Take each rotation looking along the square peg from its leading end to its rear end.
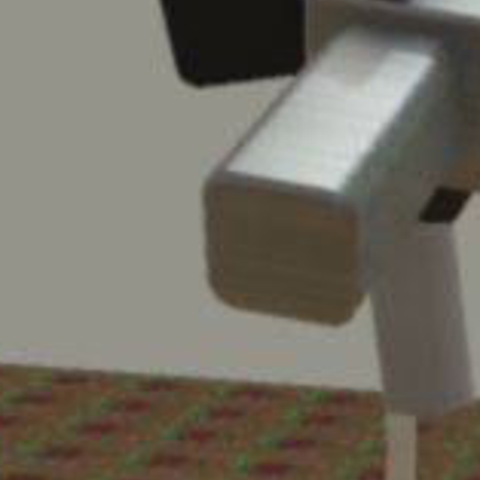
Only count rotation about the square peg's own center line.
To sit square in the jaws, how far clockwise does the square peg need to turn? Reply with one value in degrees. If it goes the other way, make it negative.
-11
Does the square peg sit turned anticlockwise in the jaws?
No
